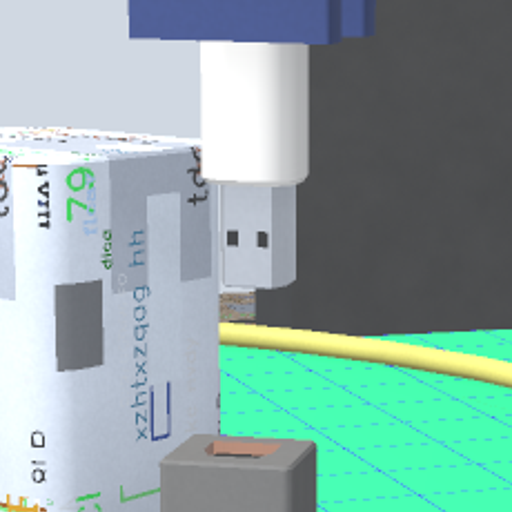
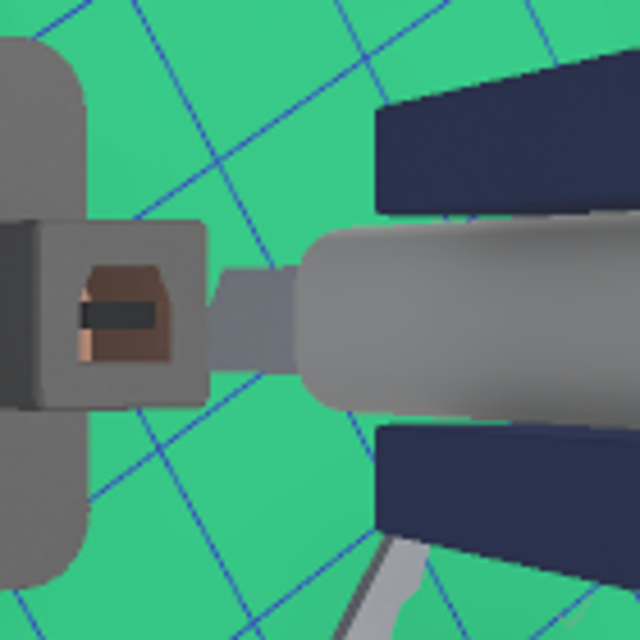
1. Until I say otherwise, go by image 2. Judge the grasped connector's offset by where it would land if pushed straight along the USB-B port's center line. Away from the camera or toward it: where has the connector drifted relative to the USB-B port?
Toward it
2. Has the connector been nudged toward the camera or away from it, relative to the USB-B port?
Toward it
